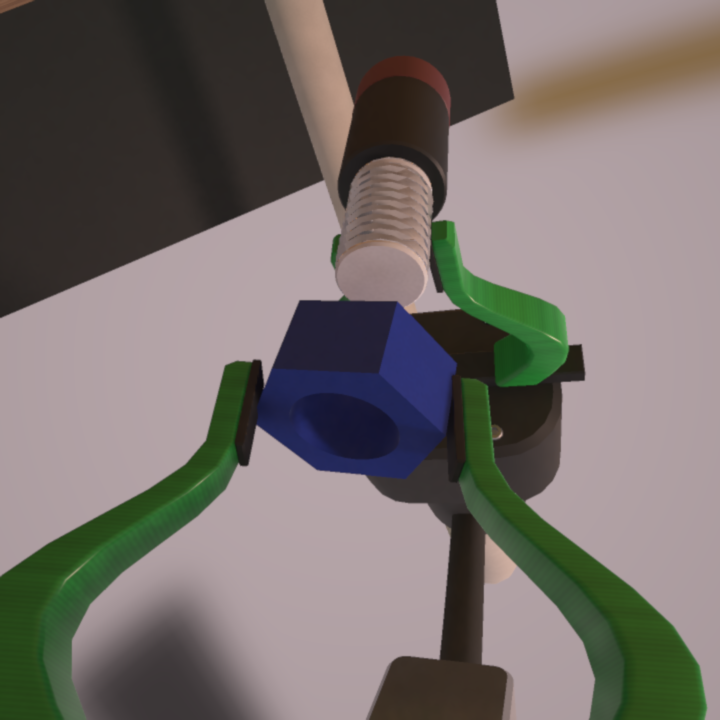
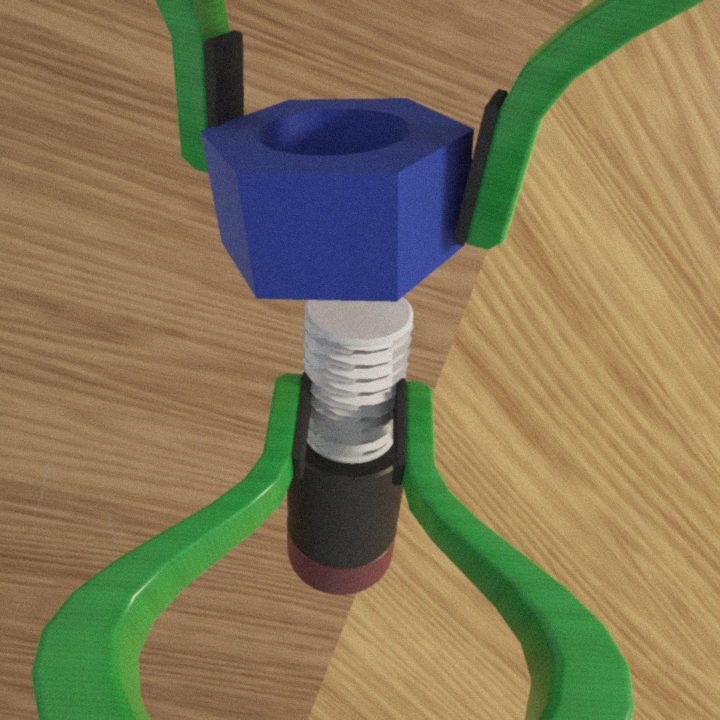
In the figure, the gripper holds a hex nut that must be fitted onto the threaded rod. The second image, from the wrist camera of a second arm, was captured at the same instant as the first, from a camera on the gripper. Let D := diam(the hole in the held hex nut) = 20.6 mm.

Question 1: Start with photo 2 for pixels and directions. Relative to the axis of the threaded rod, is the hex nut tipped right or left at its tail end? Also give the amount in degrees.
left, 5.9°

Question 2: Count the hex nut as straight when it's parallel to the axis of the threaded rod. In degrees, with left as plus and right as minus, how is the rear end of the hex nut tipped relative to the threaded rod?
+5.9°

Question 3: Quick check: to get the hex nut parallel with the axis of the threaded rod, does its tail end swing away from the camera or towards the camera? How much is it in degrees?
towards, 2.3°

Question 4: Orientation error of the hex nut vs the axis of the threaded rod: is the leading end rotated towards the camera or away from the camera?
towards

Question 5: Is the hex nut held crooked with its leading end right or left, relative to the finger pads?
right

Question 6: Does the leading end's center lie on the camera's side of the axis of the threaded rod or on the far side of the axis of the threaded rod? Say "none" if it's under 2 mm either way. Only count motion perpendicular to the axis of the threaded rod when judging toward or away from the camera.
camera's side

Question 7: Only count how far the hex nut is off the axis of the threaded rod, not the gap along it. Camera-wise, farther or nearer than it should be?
Nearer

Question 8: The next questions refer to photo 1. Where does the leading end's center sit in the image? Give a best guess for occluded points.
[363, 358]

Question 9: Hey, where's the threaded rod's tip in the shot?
[380, 280]

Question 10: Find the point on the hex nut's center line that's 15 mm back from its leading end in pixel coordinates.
[346, 419]

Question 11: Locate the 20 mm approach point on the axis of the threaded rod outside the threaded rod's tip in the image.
[371, 353]

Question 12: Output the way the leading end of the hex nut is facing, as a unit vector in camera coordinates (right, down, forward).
[0.22, -0.75, 0.63]

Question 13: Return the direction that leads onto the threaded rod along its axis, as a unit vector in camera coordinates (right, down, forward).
[0.11, -0.77, 0.63]

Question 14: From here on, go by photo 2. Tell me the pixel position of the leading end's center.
[341, 245]

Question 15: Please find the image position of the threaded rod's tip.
[359, 307]

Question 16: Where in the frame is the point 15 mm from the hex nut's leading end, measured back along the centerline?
[335, 145]

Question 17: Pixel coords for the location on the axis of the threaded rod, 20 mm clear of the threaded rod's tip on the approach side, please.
[367, 201]

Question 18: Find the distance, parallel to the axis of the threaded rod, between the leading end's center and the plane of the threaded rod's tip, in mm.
15 mm

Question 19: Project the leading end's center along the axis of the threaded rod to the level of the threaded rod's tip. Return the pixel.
[336, 327]

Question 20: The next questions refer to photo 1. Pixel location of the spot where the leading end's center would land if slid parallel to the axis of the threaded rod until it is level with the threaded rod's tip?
[371, 303]
